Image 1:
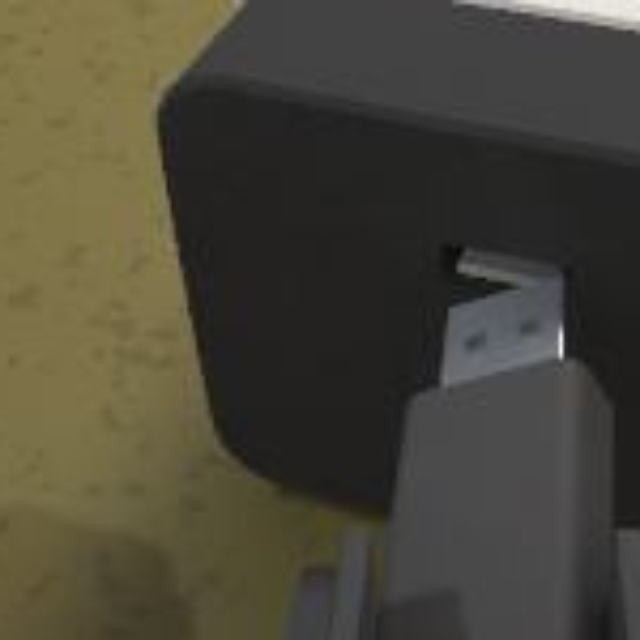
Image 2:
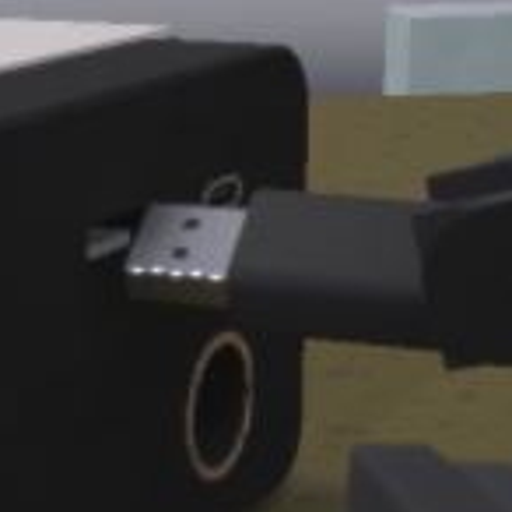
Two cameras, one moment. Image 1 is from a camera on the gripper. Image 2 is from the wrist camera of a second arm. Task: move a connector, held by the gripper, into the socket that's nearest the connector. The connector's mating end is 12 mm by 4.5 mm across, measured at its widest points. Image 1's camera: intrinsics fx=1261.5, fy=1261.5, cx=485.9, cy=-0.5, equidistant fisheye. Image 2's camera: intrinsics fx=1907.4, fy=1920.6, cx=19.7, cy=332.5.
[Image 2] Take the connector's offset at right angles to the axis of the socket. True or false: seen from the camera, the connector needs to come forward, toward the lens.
True

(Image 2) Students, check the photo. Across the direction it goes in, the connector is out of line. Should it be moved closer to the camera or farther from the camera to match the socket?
Closer

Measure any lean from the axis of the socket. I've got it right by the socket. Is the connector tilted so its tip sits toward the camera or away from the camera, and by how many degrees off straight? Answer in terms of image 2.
Tip toward the camera, 13°

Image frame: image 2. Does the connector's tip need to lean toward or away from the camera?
It needs to lean away from the camera.

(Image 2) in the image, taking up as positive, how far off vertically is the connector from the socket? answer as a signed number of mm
-1.0 mm

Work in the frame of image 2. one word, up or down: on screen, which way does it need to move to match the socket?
up
